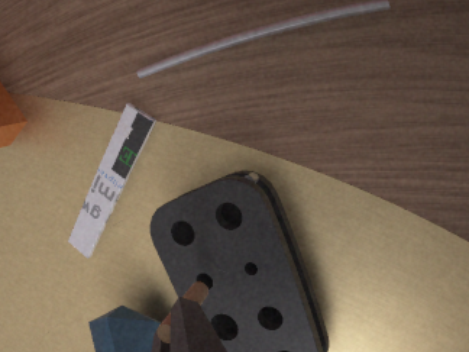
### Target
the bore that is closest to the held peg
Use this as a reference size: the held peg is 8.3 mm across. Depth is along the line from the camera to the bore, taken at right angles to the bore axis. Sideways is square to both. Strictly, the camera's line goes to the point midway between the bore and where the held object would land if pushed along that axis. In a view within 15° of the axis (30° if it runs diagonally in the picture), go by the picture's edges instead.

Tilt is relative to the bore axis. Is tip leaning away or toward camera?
away

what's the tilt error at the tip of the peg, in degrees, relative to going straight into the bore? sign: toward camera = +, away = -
-3°

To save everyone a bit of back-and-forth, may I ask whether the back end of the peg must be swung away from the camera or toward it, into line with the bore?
Away

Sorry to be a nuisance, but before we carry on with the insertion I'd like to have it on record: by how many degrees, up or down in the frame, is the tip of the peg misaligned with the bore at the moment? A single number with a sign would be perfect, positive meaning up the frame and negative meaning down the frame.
+4°

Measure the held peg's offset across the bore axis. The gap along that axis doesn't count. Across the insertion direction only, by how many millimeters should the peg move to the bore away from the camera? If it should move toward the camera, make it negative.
+2 mm

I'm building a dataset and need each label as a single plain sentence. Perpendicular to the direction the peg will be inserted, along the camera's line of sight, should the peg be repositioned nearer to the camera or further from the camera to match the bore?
It should be repositioned further from the camera.
